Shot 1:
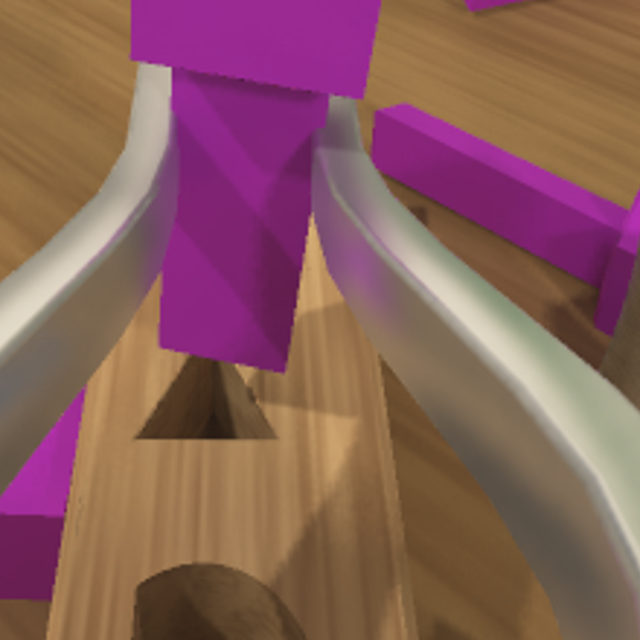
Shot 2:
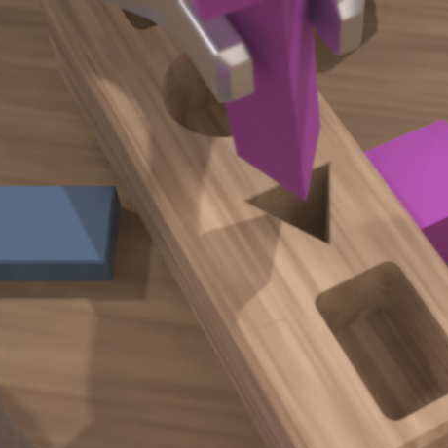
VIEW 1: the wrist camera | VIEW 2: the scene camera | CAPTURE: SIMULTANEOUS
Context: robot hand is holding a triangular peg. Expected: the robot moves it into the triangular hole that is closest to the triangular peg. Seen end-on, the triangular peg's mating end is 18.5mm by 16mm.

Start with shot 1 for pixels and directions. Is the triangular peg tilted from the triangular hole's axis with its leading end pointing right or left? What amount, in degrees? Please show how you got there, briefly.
Leading end at (227, 331)
50 mm back along its center line: (255, 73)
If it were straight, that would be at (224, 66)
The difference has a component of 30.6 px right
At about 8.14 px/mm, that's 30.6 / 8.14 = 3.8 mm
Its upper end leans asin(3.8 / 50) = 4° that way, so its leading end points left
Answer: Left, 4°

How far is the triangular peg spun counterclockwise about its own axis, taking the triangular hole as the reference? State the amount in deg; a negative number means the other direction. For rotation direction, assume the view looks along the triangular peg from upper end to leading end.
-9

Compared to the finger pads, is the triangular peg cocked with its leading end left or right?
Left

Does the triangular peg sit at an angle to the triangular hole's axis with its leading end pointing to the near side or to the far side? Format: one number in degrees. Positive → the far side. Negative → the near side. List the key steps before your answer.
If it were straight, the triangular peg would be seen about 35° from end-on
It's seen about 34° from end-on
Its upper end leans 35 - 34 = 1° to the near side, so its leading end points to the far side
Answer: 1

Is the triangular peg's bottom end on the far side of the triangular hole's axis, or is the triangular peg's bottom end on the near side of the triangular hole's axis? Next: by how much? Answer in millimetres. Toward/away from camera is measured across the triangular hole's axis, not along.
Near side, 0.3 mm
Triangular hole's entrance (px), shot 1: (208, 397)
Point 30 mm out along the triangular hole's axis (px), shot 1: (204, 266)
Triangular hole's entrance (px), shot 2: (300, 201)
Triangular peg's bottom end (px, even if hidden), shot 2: (288, 164)
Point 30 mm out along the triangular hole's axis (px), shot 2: (302, 116)
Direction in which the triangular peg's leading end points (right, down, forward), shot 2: [0.10, 0.50, 0.86]
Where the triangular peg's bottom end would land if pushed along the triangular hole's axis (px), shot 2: (288, 206)
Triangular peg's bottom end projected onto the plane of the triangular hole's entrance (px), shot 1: (228, 398)

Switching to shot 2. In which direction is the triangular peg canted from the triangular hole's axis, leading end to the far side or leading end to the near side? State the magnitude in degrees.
Far side, 1°
